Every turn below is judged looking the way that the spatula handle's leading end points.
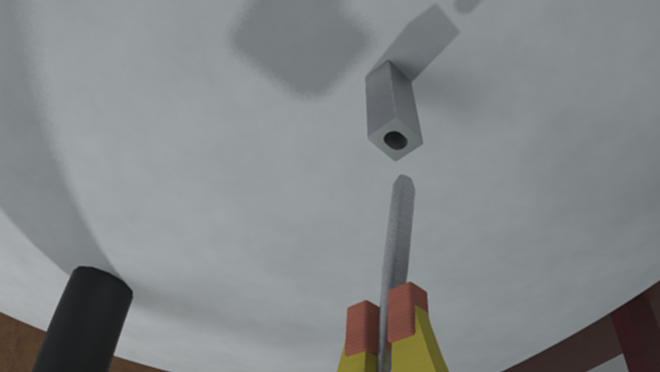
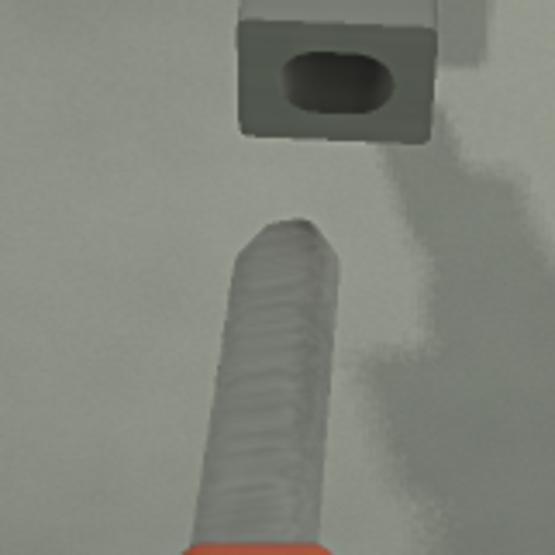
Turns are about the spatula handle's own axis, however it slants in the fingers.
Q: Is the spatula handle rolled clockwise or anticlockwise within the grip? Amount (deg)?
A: 15.3 degrees anticlockwise
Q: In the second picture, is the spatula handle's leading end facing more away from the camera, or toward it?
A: away
